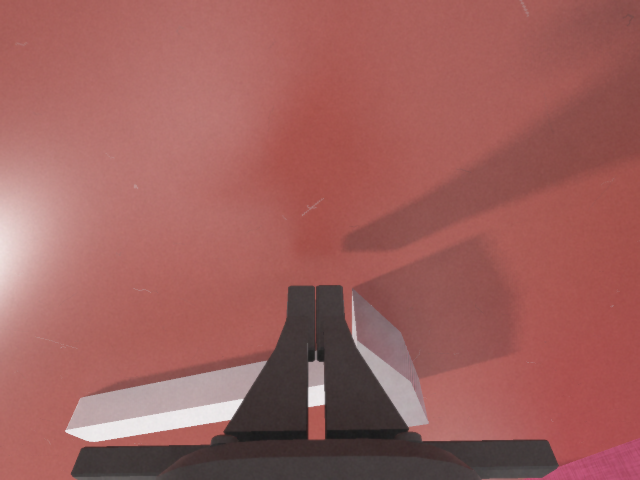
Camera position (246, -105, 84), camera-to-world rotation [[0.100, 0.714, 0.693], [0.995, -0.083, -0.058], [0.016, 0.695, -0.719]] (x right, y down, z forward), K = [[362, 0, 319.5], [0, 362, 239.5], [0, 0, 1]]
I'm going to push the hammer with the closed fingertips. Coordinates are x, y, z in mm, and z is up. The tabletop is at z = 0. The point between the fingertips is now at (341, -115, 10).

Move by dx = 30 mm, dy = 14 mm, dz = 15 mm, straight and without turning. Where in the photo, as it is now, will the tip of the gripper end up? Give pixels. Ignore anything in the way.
(363, 374)

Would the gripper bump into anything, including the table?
Yes.
